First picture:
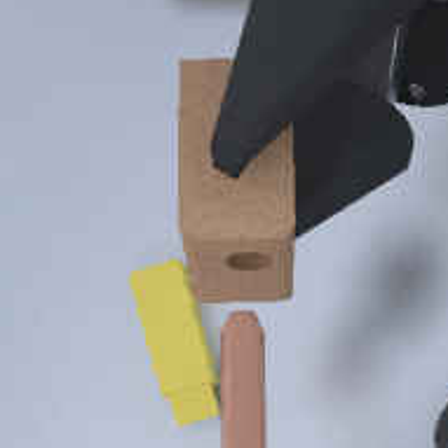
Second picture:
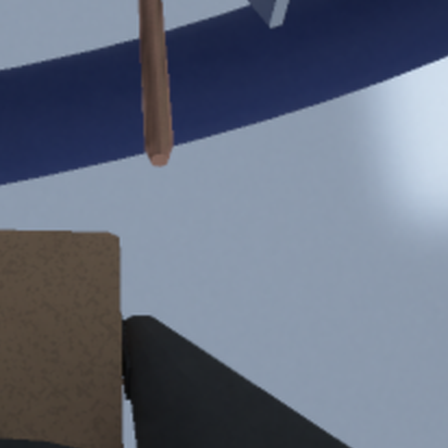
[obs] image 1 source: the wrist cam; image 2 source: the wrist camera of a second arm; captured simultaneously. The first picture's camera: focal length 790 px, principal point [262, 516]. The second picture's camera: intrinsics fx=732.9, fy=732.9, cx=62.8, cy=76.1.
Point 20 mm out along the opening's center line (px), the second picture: [60, 167]
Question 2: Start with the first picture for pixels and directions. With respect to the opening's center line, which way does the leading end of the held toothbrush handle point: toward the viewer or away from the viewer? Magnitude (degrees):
0 deg
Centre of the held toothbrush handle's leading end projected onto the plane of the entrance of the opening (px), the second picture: [165, 253]
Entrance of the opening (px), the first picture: [249, 261]
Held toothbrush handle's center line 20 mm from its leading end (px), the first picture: [243, 412]
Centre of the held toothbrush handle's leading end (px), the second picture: [159, 160]
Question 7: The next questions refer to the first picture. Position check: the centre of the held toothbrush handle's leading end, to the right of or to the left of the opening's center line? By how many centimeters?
Left, 0.2 cm
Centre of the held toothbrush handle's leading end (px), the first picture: [242, 314]
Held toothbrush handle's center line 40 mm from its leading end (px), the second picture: [152, 32]
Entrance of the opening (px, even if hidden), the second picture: [56, 250]
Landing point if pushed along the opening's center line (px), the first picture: [241, 208]
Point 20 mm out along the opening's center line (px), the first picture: [250, 344]
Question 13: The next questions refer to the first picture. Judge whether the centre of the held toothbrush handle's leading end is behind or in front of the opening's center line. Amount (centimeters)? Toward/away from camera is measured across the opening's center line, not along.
In front, 2.2 cm
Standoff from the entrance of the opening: 2.3 cm
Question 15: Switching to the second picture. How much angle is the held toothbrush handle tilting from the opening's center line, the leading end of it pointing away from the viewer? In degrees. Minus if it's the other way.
0
